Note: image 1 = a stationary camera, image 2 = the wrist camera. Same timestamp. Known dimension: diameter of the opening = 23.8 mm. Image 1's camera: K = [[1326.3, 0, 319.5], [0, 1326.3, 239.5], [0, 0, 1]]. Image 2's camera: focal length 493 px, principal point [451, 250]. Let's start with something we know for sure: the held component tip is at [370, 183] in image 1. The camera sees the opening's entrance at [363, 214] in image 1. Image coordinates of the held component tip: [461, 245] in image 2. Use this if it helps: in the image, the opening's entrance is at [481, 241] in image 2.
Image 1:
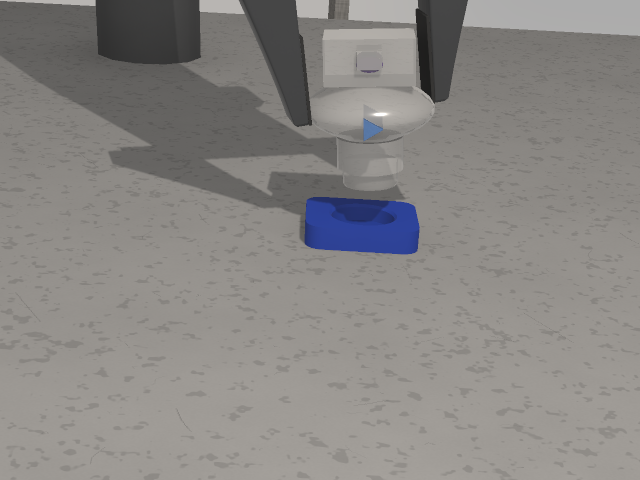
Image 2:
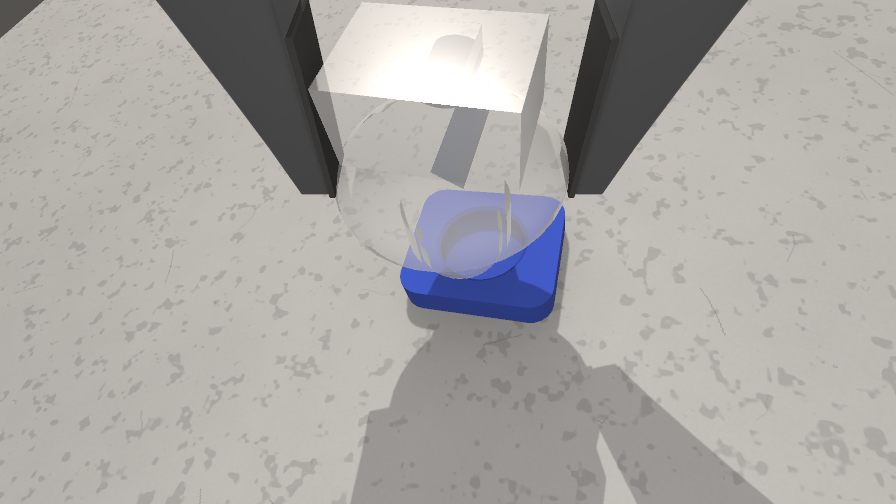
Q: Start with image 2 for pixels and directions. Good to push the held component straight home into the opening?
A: Not yet. Tilt the held component's top 4 deg left and 3 deg away from the camera, pivoting on its leading end. Shift the held component 0.005 m right and 0.007 m away from the camera. Then guide it straight in.
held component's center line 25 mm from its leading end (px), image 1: [369, 119]
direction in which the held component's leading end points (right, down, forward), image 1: [0.02, 0.95, 0.31]
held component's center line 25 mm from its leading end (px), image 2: [452, 181]
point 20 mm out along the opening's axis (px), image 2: [471, 194]
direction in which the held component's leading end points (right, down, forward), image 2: [0.10, 0.54, 0.84]
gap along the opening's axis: 0.010 m
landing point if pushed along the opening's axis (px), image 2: [467, 265]
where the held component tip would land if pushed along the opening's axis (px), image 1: [368, 207]
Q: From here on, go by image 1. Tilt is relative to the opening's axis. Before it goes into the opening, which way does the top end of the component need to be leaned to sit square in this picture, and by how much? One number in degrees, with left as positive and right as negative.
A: -5°
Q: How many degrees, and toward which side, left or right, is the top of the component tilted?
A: 5 degrees, left
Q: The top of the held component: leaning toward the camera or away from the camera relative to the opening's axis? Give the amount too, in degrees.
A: 1 deg away
